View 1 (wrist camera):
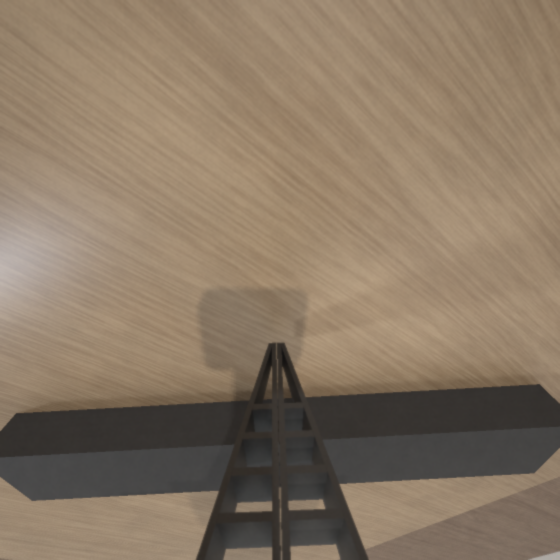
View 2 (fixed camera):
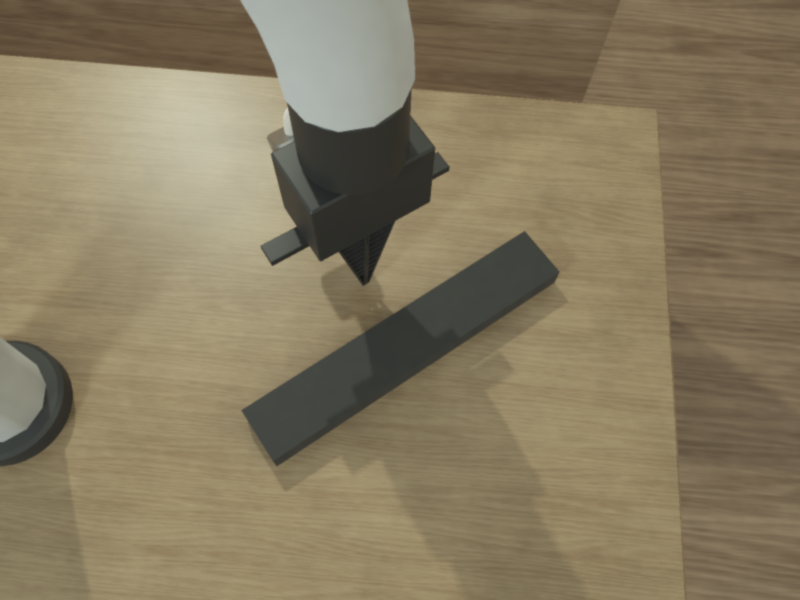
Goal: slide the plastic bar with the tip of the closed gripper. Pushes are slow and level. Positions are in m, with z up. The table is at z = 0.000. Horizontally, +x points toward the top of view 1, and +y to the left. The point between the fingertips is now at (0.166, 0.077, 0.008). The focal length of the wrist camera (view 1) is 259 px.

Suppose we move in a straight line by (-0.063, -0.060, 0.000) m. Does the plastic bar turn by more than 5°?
Yes.

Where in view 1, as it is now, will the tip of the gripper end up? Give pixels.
(394, 436)

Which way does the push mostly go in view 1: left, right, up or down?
right

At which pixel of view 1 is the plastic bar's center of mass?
(280, 443)

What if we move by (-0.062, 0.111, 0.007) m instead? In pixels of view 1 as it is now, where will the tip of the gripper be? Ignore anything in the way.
(43, 460)
